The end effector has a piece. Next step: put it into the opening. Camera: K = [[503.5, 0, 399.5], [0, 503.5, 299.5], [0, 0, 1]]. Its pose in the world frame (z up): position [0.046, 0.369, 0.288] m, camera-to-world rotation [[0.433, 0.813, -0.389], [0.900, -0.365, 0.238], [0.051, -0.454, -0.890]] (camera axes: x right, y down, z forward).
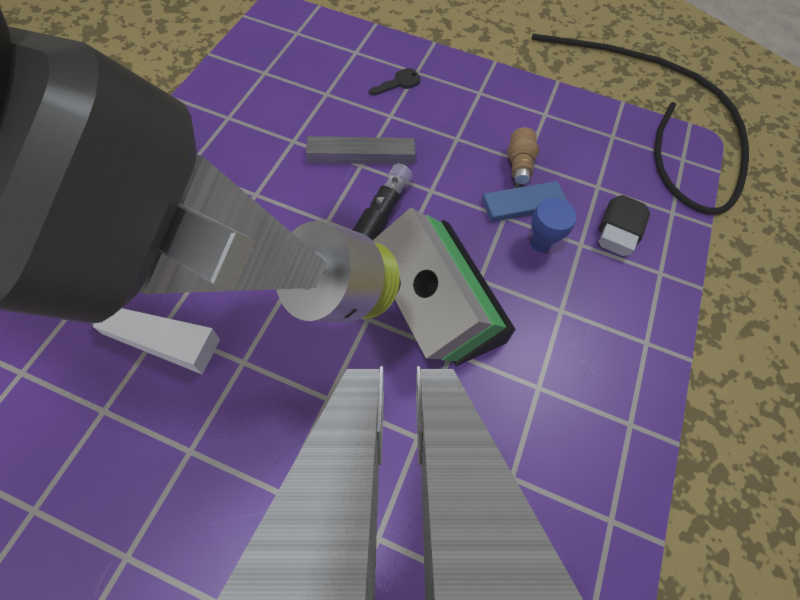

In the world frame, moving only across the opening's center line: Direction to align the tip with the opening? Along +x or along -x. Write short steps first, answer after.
Move down in the image ≈ -5.2 mm, along [0.65, -0.59, -0.48]
Move farther from the camera ≈ 6.2 mm, along [-0.76, -0.50, -0.41]
x: -5.2 × 0.65 + 6.2 × -0.76 = -8.1 mm
=> -x
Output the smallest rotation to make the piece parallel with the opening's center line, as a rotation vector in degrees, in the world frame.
[-2, -2, -2]
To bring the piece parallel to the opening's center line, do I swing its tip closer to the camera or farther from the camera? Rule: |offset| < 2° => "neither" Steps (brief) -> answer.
Tip at (388, 283)
30 mm back along its center line: (348, 277)
If it were straight, that would be at (349, 273)
The difference has a component of 0.8 px closer to the camera
At about 1.86 px/mm, that's 0.8 / 1.86 = 0.4 mm
Its tail end leans asin(0.4 / 30) = 1° that way, so its tip points farther from the camera
=> neither
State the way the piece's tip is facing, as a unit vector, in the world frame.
[-0.04, 0.66, -0.75]
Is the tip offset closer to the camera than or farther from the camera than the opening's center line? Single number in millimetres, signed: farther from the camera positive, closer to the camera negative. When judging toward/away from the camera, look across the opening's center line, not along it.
-6.2
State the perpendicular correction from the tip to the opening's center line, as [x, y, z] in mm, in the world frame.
[-8.1, -0.1, 0.0]
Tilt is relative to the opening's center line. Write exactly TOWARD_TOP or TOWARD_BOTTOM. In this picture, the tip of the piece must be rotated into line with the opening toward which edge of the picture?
TOWARD_BOTTOM
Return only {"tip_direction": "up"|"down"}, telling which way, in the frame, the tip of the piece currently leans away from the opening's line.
{"tip_direction": "up"}
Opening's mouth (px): (425, 283)
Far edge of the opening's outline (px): (413, 280)
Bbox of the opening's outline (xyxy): [413, 269, 438, 297]
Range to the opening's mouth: 27.6 cm
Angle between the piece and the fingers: 8°
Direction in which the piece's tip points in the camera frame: [0.53, 0.07, 0.84]
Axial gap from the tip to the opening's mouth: 43.3 mm
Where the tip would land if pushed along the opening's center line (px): (432, 295)
